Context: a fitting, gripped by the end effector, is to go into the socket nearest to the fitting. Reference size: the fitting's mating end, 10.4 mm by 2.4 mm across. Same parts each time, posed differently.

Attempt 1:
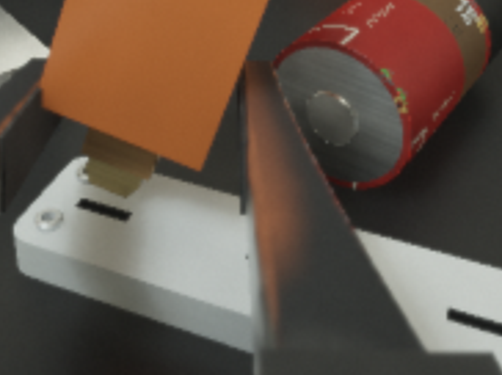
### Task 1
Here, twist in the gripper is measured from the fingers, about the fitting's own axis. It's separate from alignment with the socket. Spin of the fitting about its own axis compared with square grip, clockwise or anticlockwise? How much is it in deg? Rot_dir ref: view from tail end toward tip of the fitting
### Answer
10 degrees clockwise
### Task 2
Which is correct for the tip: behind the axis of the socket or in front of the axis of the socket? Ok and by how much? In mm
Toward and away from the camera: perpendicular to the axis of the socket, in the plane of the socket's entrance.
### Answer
2 mm behind
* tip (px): (108, 188)
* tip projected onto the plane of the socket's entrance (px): (109, 201)

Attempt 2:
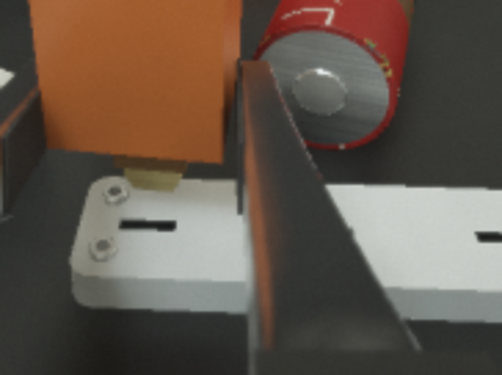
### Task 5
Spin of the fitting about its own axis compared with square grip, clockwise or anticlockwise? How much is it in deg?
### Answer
6 degrees clockwise
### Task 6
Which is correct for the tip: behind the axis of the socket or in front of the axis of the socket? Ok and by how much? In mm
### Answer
3 mm behind
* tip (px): (154, 187)
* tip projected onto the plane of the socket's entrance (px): (154, 212)

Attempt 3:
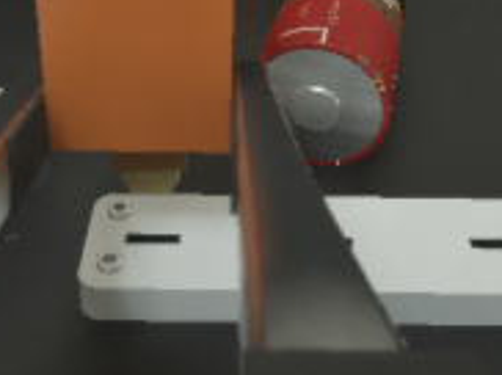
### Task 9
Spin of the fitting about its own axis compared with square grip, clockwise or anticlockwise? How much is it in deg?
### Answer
0 degrees
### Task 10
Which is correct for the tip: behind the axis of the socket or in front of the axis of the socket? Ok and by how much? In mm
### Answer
0 mm
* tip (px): (151, 189)
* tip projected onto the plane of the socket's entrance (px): (152, 238)

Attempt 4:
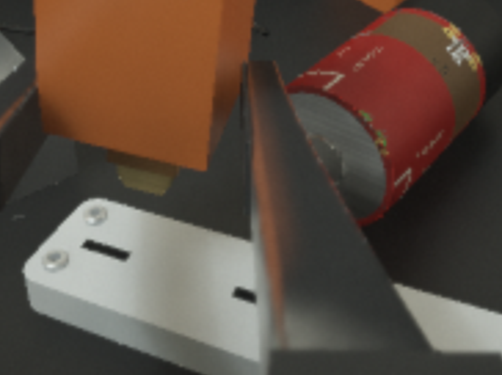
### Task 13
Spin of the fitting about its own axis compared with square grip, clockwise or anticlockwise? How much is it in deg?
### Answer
14 degrees clockwise
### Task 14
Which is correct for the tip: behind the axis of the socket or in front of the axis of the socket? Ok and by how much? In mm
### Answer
4 mm in front
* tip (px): (144, 188)
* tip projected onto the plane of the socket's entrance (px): (153, 255)

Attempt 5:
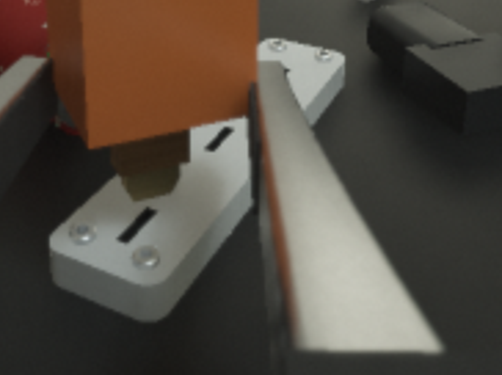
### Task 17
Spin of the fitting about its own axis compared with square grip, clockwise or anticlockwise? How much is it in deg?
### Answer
24 degrees anticlockwise
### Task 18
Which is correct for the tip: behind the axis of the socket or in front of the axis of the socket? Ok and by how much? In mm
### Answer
2 mm in front
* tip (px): (151, 195)
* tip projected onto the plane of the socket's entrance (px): (152, 231)

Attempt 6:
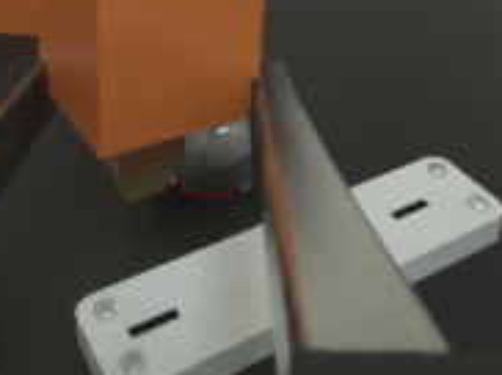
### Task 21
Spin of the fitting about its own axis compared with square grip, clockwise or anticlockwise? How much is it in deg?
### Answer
31 degrees anticlockwise
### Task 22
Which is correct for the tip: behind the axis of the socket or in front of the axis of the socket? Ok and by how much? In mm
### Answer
2 mm behind
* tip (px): (144, 193)
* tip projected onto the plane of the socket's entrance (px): (149, 312)

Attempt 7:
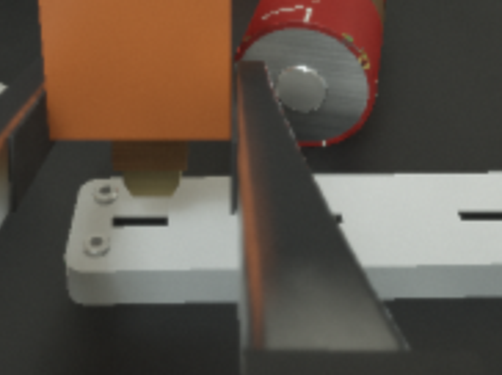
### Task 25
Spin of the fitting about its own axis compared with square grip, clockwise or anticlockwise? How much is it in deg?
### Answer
0 degrees
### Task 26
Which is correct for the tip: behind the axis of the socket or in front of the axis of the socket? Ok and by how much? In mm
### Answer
2 mm in front
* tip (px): (152, 194)
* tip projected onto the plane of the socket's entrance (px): (153, 228)

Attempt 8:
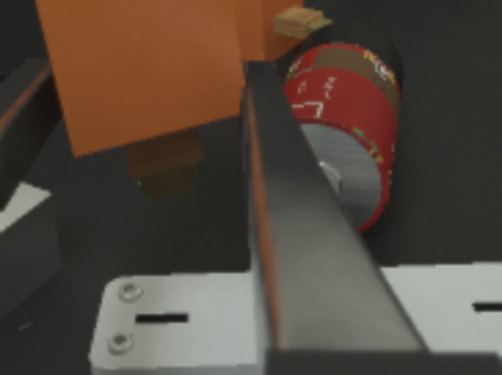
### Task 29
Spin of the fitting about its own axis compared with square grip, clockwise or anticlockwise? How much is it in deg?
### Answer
14 degrees anticlockwise
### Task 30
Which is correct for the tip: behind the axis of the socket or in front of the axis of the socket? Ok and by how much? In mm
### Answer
3 mm in front
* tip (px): (171, 193)
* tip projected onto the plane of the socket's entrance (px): (182, 326)
